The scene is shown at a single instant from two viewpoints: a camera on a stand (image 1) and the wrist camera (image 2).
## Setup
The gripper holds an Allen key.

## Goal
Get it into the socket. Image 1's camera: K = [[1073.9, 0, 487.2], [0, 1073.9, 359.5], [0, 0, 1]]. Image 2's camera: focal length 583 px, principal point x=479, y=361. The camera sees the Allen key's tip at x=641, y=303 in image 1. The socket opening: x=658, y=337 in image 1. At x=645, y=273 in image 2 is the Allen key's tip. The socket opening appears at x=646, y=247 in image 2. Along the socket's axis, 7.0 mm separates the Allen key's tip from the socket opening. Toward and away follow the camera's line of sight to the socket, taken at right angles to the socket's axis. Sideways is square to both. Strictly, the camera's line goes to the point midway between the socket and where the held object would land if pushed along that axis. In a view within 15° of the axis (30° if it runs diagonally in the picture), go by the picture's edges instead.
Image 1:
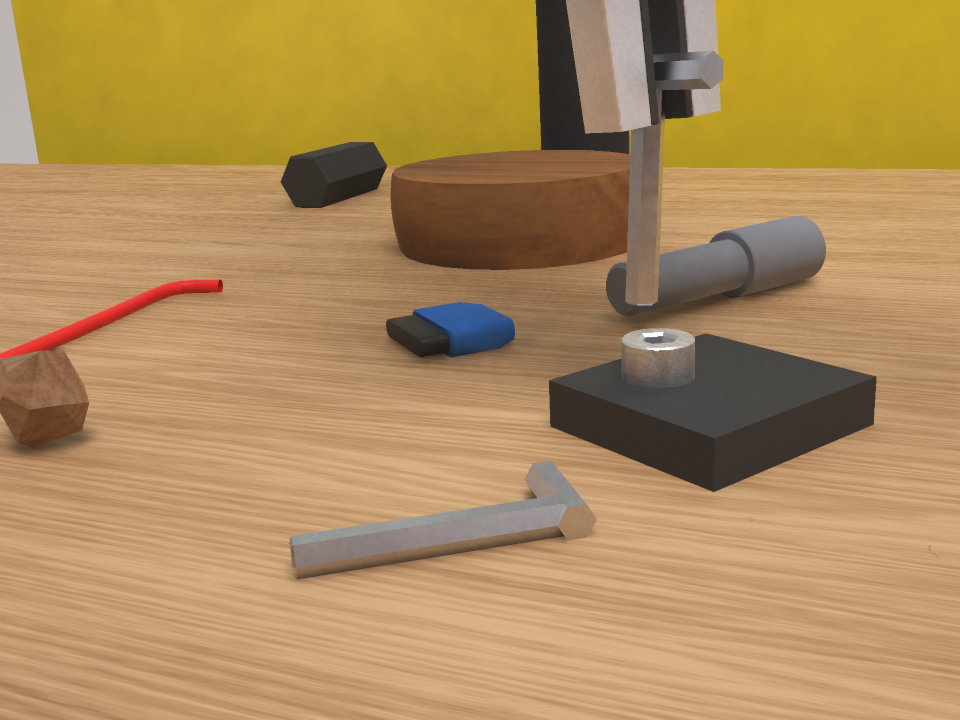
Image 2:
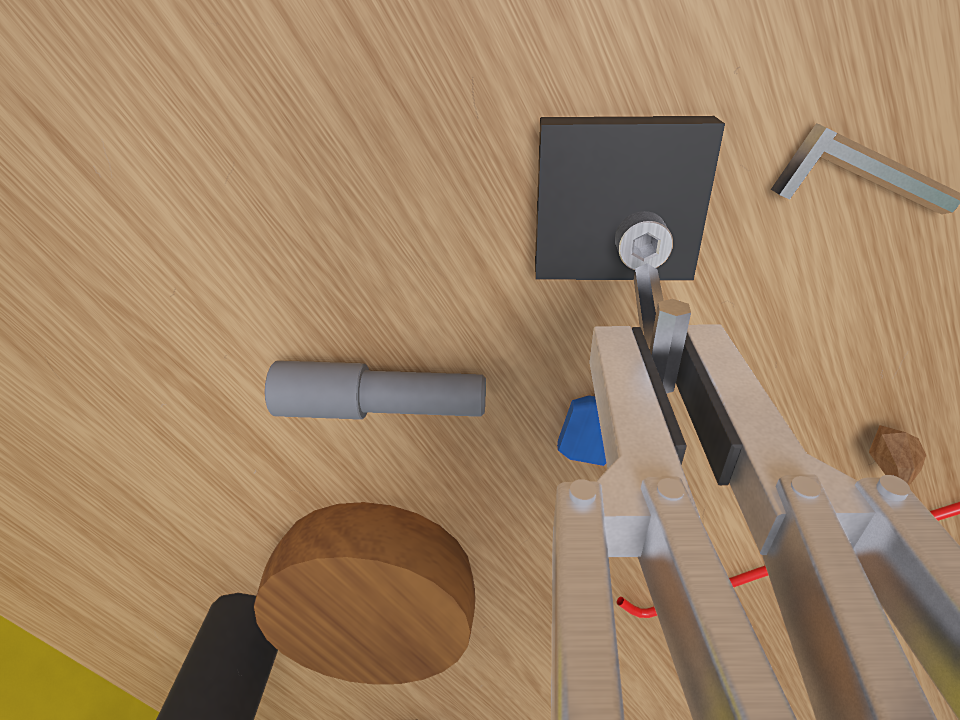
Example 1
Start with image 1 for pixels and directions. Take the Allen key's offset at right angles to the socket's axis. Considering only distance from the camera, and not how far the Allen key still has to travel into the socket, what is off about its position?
It is too far from the camera

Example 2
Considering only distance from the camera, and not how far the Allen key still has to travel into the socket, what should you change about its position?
Move it closer to the camera

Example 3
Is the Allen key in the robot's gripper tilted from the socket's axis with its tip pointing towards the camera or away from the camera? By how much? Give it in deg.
Towards, 5.6°

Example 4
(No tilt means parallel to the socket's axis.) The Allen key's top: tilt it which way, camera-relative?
Toward the camera.

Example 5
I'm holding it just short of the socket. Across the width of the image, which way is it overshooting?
To the left.

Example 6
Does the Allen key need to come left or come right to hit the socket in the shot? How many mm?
Right, 3.8 mm

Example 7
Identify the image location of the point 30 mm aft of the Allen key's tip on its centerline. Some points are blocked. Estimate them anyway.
x=646, y=172

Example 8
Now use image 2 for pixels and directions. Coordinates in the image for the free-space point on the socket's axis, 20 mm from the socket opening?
x=658, y=274

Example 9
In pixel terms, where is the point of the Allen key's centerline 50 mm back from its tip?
x=660, y=367

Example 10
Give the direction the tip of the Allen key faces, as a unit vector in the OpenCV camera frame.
[0.15, -0.58, 0.80]

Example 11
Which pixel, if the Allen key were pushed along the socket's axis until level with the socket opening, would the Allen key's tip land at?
x=641, y=264

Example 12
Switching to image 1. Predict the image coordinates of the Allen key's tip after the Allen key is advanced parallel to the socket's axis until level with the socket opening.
x=641, y=332
